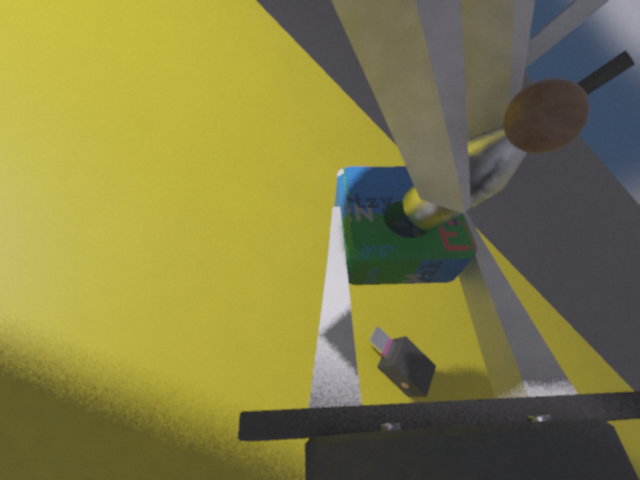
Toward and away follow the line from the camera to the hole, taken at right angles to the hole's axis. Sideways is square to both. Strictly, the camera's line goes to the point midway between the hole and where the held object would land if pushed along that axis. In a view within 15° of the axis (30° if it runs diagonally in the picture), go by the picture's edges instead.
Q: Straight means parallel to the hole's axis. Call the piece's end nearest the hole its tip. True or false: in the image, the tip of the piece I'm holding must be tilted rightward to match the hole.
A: True

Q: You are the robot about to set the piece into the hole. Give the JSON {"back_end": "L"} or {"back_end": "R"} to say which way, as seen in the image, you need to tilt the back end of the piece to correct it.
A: {"back_end": "L"}

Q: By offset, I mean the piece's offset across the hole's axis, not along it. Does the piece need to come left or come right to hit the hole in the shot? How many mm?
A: Left, 3.7 mm

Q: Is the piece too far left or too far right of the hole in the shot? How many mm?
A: Right, 3.7 mm

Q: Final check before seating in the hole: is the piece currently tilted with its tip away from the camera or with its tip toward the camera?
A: It is tilted with its tip 7° away from the camera.
